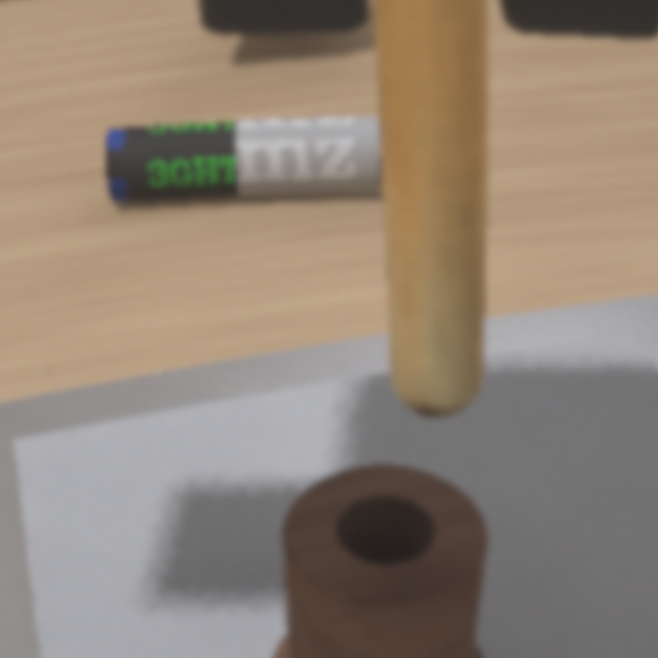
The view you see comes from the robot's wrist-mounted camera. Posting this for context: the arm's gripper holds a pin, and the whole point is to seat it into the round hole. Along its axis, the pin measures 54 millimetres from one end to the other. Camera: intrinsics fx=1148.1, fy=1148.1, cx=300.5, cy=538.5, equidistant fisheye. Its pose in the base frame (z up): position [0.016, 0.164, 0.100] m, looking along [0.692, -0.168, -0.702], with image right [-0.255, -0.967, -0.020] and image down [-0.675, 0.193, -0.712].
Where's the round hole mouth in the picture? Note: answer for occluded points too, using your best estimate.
x=385, y=529
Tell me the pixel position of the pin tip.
x=436, y=408
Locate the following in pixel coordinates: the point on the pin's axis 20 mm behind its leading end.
x=435, y=195
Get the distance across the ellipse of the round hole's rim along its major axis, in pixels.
100
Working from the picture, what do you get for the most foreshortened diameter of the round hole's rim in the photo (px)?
69
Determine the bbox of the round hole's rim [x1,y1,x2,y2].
[336, 495, 435, 564]
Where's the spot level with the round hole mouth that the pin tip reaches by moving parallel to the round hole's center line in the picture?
x=430, y=498
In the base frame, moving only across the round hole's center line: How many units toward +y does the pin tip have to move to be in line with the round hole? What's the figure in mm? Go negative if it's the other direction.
5.0
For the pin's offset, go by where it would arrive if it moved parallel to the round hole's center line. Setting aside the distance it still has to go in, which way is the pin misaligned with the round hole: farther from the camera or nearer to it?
Farther
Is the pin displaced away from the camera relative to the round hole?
Yes
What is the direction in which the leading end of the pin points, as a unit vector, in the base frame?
[-0.02, -0.05, -1.00]
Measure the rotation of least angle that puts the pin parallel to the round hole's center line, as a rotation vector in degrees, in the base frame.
[3, -1, 0]
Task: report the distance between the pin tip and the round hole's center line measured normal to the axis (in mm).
5.7
